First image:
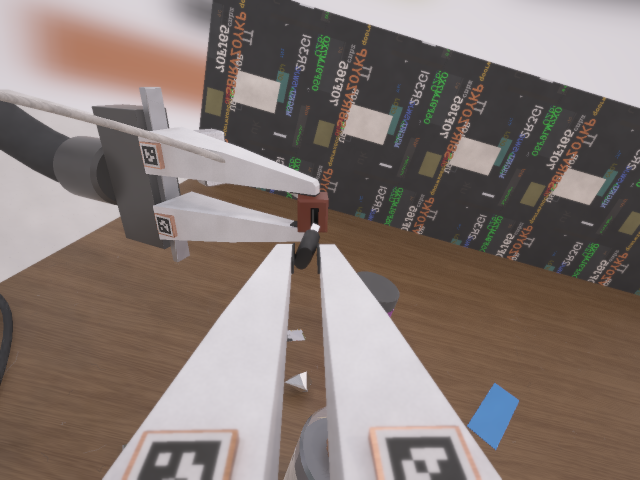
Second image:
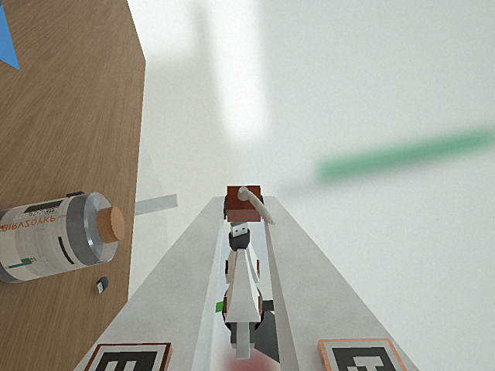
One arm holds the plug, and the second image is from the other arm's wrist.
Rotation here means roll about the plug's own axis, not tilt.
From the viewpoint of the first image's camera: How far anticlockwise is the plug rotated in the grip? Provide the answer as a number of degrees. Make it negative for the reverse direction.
-21.0
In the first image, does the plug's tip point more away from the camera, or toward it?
away
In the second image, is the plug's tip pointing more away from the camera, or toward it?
toward
